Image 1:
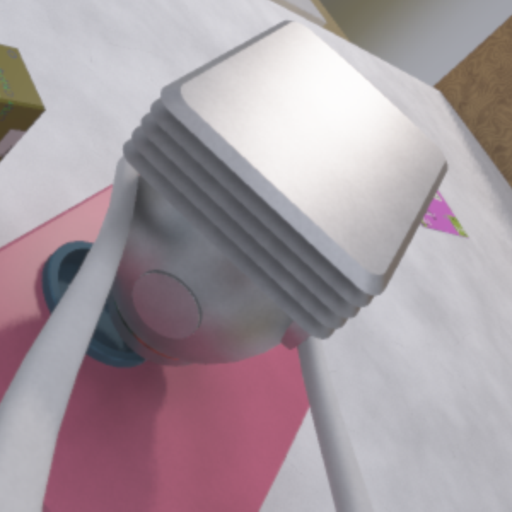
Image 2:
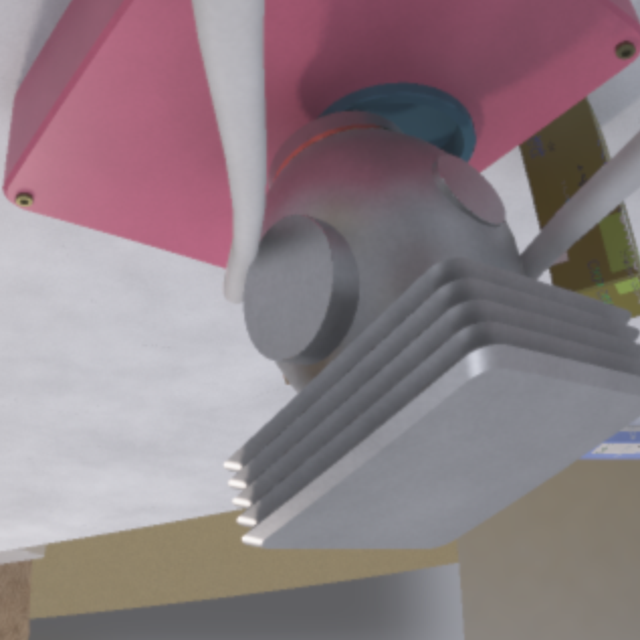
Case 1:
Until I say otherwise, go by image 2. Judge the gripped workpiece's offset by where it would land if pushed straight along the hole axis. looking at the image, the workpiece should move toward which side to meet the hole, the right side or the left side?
the right side
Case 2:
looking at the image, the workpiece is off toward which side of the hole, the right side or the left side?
the left side
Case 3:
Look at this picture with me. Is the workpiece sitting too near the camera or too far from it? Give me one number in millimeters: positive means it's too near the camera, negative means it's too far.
+4.0 mm
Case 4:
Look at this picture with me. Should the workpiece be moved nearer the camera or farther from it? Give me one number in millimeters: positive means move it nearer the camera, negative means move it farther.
-4.0 mm
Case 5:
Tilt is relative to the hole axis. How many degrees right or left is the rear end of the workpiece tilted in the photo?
12.4° right.
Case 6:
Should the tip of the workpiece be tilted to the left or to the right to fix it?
The tip should be tilted to the right.
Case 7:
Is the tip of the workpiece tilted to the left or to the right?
The tip is tilted to the left.
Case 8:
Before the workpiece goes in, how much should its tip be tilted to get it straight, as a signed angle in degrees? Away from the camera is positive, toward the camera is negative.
-3.7°
